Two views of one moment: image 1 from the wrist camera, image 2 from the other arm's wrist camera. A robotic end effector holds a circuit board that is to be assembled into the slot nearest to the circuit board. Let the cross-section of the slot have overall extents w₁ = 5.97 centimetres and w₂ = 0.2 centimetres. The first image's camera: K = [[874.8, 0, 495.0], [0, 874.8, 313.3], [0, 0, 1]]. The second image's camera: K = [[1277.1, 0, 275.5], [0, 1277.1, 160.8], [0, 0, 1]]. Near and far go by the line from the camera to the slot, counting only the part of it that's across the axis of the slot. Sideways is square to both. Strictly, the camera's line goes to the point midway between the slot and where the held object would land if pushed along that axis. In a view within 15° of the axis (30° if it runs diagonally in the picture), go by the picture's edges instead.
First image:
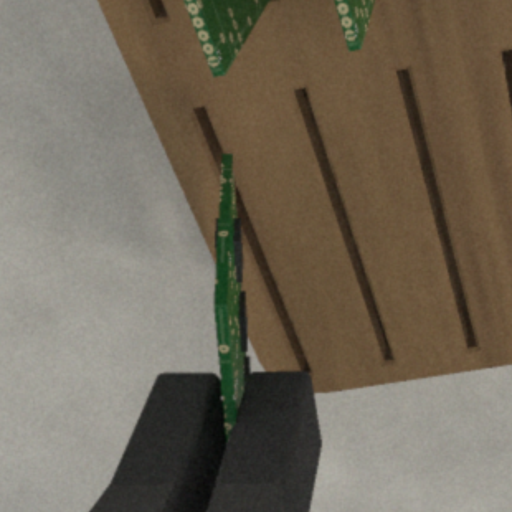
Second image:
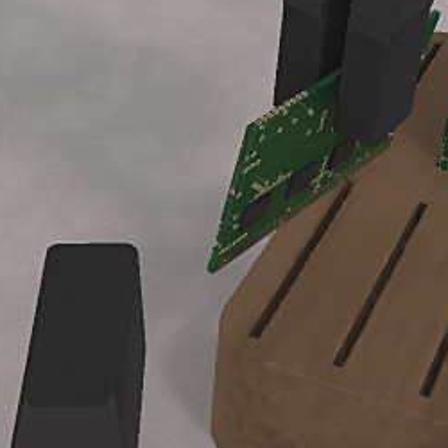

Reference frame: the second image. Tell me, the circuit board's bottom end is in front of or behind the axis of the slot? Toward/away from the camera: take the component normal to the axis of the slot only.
in front

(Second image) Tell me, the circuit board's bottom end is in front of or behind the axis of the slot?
in front

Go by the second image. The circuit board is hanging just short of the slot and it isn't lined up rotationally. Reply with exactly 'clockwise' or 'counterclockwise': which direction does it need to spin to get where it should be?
counterclockwise

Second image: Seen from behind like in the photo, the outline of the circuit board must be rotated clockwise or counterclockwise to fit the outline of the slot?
counterclockwise

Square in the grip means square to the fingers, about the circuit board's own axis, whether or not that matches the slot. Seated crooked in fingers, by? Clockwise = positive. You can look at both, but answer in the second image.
+7°

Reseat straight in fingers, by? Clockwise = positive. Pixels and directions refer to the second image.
-7°

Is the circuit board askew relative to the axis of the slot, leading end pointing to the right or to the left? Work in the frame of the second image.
left

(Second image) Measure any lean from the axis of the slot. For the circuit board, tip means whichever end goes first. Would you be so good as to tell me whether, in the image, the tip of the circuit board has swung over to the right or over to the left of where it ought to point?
It has swung 8° over to the left.

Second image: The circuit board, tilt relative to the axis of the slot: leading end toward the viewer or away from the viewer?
away

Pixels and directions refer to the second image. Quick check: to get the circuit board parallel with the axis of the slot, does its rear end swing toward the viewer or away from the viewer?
away
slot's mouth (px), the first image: (258, 256)
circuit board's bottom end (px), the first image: (238, 302)
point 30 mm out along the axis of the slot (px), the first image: (221, 358)
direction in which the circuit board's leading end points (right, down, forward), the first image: [-0.21, -0.63, 0.75]
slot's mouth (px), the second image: (307, 250)
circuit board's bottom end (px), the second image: (303, 205)
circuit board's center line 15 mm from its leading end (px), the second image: (321, 153)
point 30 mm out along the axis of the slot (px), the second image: (323, 134)
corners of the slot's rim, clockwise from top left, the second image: (347, 179), (355, 181), (259, 334), (249, 331)
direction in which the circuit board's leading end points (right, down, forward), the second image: [-0.22, 0.71, 0.67]
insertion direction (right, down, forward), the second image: [-0.09, 0.82, 0.57]
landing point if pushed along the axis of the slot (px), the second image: (297, 251)
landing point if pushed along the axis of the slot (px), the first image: (252, 263)
